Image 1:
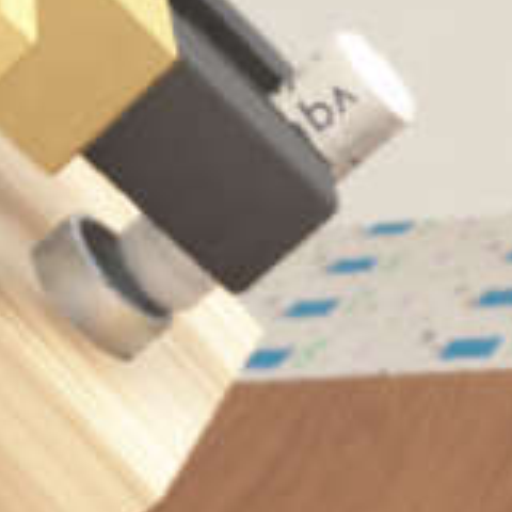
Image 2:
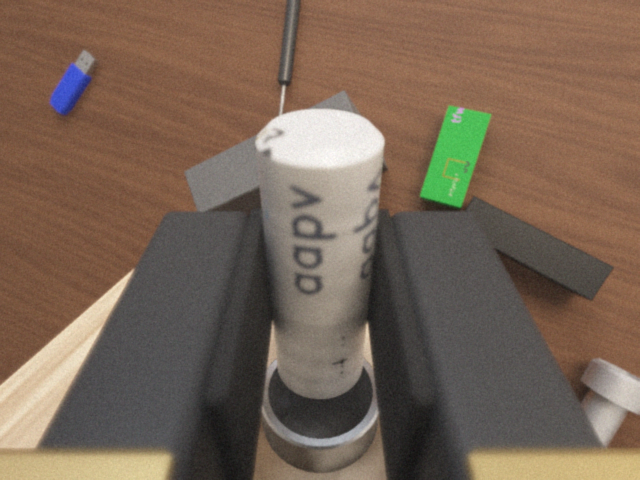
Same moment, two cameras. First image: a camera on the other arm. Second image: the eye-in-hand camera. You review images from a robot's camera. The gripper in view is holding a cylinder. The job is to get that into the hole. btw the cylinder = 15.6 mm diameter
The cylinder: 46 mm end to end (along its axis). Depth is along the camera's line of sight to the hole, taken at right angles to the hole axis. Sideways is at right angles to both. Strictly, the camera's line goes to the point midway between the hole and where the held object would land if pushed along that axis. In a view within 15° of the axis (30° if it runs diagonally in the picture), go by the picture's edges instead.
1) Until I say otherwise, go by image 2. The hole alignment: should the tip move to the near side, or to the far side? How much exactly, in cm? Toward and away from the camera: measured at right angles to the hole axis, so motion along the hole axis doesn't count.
near side, 0.37 cm
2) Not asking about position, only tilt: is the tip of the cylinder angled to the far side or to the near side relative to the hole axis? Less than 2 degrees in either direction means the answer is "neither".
neither
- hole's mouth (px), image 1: [124, 267]
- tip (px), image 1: [148, 276]
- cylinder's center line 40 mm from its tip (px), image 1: [353, 96]
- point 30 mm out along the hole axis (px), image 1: [274, 132]
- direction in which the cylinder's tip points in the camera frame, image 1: [-0.74, 0.59, 0.32]
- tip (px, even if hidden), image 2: [319, 365]
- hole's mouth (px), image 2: [320, 387]
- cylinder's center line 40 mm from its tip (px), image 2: [319, 168]
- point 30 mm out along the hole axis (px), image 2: [321, 257]
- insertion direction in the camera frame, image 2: [-0.01, 0.80, 0.60]
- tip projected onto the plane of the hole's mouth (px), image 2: [319, 370]
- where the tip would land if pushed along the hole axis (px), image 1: [141, 282]
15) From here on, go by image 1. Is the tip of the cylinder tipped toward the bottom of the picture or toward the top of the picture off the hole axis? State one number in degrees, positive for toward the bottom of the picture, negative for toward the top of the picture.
0
